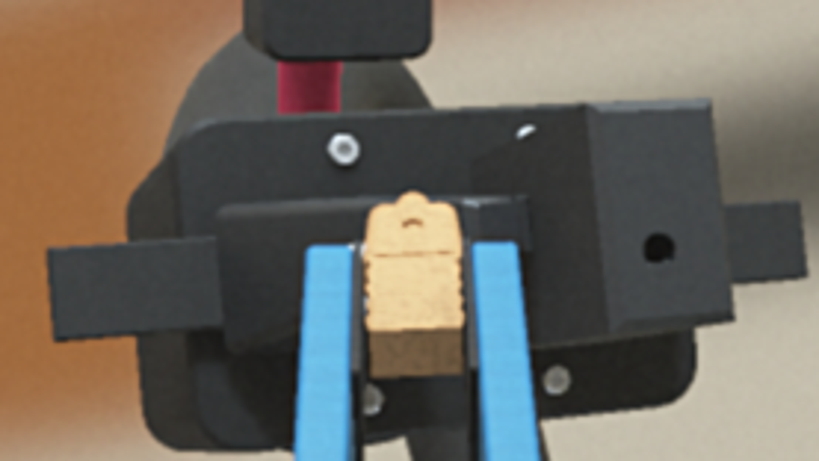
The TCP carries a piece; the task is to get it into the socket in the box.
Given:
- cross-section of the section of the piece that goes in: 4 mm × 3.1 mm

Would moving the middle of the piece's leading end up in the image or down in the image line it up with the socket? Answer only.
down

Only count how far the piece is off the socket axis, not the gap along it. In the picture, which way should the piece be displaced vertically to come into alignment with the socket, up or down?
Down
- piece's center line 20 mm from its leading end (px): x=414, y=281
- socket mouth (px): x=659, y=250
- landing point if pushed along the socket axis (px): x=408, y=210
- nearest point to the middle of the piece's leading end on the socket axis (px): x=665, y=249

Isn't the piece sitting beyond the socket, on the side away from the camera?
No
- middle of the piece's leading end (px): x=412, y=208
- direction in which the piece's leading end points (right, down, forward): [-0.06, -0.41, 0.91]

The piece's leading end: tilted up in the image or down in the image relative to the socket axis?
up

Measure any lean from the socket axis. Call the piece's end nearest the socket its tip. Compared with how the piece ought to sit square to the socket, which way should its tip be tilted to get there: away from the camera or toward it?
Toward it

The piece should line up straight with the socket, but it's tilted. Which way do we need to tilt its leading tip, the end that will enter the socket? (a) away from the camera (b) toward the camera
b
